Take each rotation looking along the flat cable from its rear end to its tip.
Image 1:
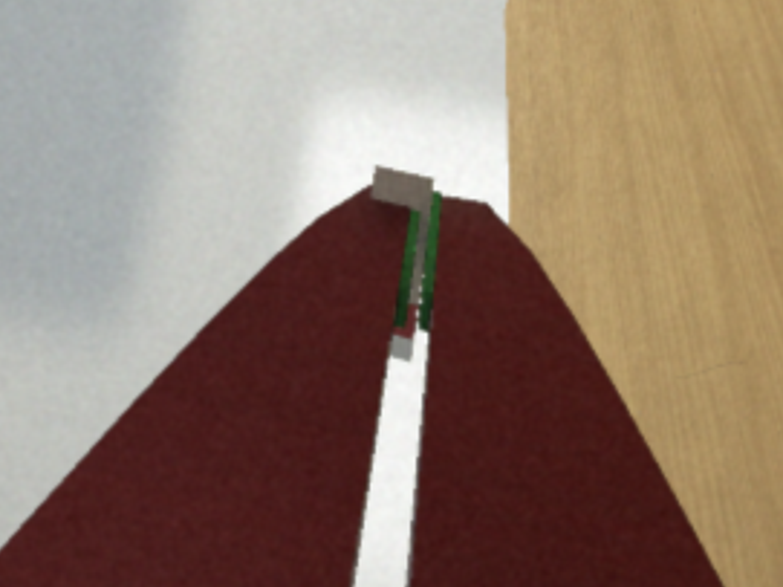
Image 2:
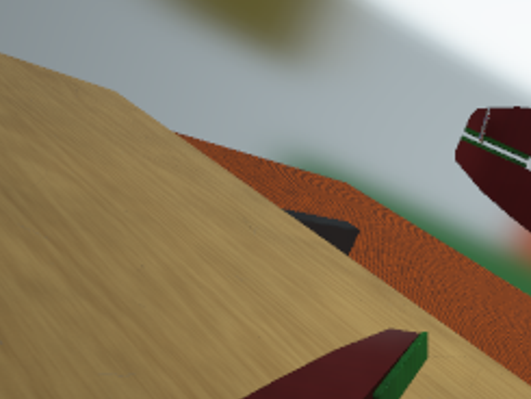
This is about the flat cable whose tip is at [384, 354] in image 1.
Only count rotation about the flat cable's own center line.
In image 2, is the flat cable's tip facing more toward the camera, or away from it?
Toward
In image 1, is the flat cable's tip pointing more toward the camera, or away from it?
Away
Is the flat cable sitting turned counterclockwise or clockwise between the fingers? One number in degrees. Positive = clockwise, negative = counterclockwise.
7.4
